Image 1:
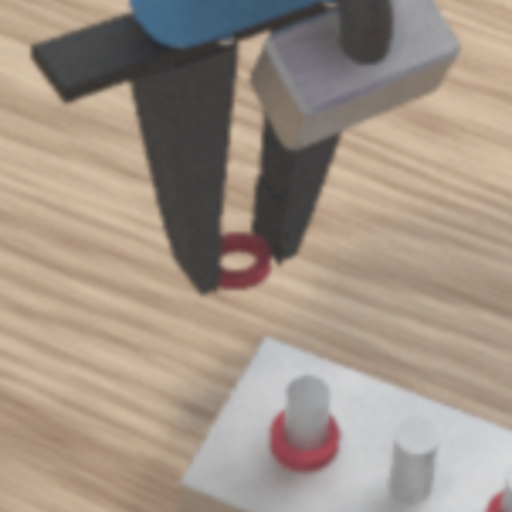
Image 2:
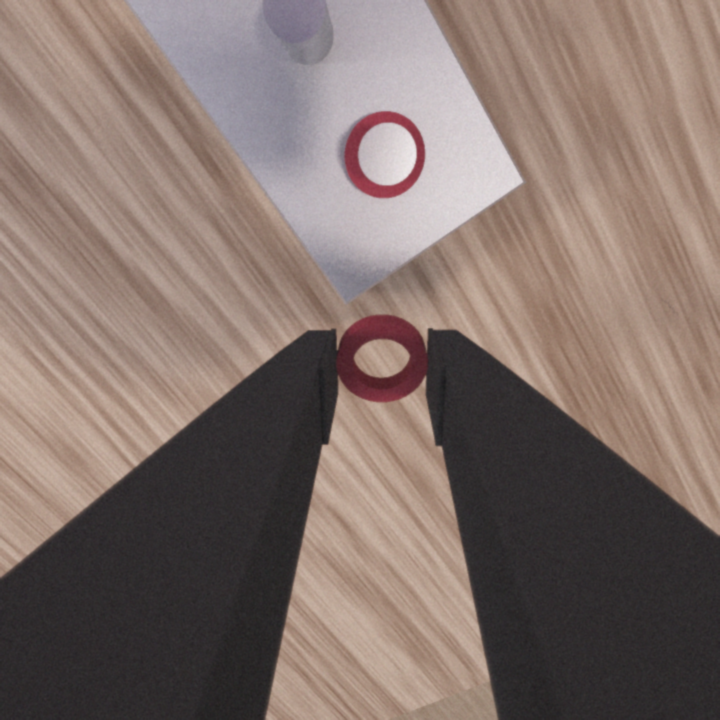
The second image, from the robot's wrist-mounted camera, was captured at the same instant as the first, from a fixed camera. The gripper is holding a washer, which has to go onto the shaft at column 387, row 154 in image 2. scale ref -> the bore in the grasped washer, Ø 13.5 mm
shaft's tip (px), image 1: (308, 393)
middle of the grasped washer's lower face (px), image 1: (237, 268)
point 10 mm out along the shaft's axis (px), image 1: (310, 370)
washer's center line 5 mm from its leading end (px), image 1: (236, 255)
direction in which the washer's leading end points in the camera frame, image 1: [0.01, 0.86, 0.51]
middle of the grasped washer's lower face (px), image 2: (381, 353)
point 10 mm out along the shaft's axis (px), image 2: (388, 153)
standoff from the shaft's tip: 10.2 mm
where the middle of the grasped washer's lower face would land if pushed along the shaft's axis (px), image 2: (380, 339)
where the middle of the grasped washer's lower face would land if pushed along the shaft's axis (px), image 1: (235, 290)
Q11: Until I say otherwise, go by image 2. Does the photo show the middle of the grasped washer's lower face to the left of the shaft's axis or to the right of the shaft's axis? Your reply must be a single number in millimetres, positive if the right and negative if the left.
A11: -0.5
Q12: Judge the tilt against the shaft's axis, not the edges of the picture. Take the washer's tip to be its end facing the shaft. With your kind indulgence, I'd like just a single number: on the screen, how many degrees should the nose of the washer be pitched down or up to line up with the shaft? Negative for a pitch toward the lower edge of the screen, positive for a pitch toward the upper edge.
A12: -8°
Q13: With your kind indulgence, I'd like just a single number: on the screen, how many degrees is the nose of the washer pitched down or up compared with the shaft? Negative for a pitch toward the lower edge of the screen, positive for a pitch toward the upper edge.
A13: +8°
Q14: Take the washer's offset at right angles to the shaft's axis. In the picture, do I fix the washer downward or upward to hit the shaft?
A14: Fix it upward in the picture.
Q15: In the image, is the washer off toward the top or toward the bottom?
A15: Bottom
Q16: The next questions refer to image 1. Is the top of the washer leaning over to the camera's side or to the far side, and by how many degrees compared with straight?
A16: To the far side, 7 degrees.
